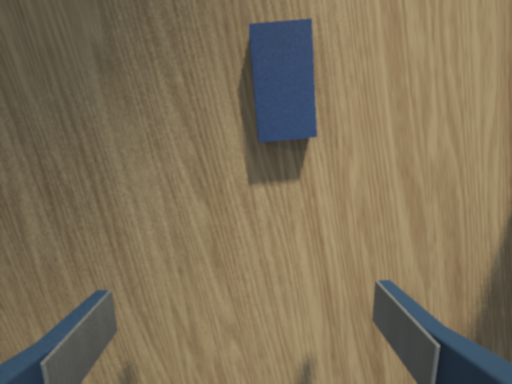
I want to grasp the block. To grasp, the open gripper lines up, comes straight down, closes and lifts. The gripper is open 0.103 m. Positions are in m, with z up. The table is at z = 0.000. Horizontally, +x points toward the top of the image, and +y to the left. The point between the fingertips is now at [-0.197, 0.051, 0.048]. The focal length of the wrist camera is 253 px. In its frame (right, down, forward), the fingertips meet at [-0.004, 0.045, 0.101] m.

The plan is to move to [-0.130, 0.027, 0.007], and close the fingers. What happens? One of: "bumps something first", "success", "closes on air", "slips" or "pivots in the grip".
success

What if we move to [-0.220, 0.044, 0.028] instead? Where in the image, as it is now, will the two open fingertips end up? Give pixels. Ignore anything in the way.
[154, 325] and [362, 317]
